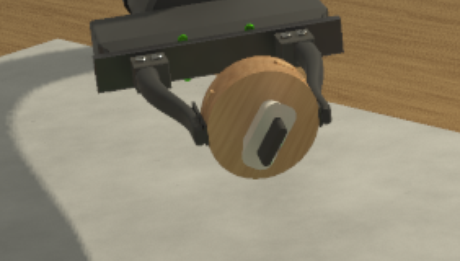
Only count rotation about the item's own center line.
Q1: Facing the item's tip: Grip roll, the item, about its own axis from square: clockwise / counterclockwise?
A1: clockwise
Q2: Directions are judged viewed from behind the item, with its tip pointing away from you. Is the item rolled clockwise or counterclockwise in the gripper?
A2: counterclockwise
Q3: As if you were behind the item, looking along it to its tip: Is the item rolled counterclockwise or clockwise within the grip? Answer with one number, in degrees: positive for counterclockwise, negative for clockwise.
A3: +32
